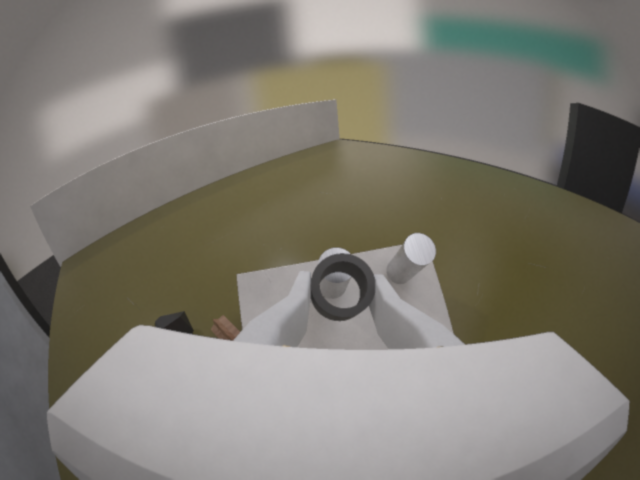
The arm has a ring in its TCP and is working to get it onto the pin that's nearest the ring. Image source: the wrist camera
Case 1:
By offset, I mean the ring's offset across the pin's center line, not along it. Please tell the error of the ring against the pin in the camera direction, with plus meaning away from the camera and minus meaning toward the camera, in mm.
-17.4 mm

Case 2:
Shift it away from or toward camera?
Away

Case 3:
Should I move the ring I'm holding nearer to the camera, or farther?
I should move it farther.

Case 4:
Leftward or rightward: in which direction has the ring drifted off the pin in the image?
Rightward
